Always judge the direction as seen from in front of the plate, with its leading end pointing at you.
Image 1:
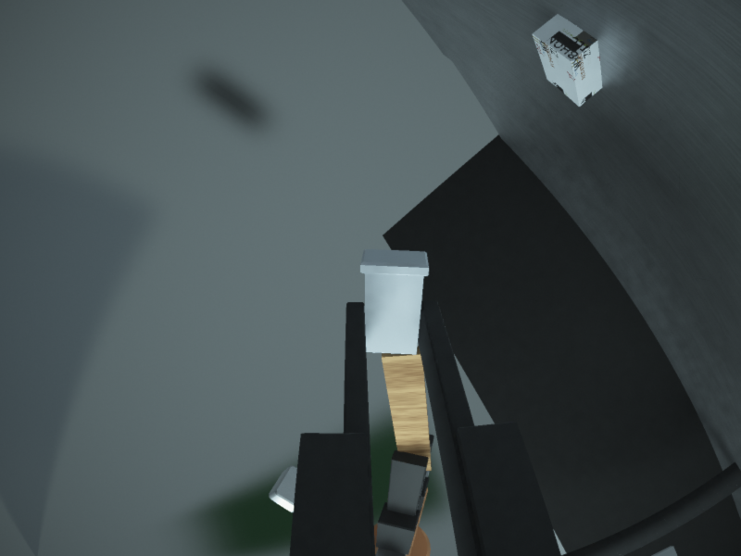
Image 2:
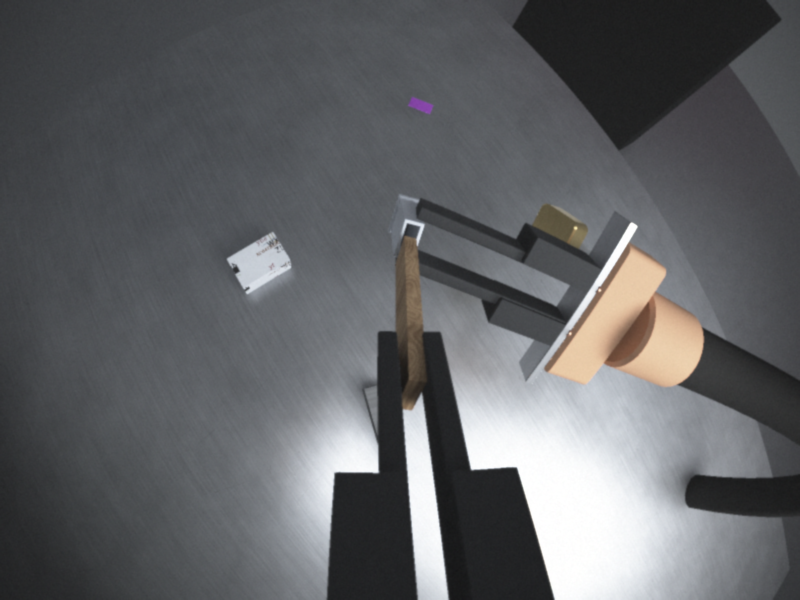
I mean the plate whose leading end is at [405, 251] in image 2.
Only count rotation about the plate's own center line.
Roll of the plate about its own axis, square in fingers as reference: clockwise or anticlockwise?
Anticlockwise
